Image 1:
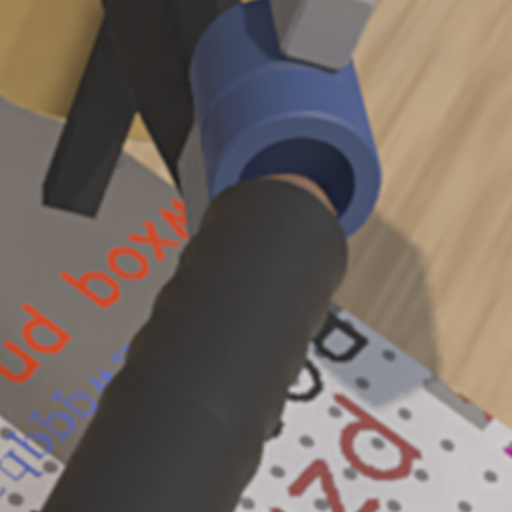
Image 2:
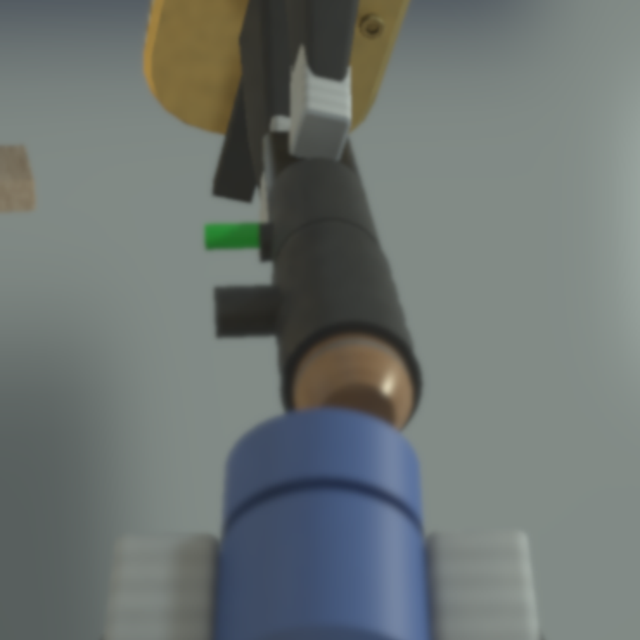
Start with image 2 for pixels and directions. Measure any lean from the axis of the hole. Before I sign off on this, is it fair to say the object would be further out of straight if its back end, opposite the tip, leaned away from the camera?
Yes
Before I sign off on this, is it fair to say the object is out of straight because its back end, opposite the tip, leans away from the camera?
Yes
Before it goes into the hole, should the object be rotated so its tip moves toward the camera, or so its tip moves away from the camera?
It should be rotated so its tip moves away from the camera.
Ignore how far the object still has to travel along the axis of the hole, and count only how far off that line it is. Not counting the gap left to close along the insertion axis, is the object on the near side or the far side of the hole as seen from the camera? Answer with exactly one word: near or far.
far
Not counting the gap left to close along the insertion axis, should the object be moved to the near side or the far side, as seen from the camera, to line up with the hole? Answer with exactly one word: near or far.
near
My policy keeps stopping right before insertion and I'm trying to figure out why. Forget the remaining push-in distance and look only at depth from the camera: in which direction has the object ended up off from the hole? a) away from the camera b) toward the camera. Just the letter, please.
a
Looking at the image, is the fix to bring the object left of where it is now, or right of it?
The fix is to bring it left.
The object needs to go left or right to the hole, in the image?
Left
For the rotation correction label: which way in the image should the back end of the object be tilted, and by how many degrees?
Right, 4°
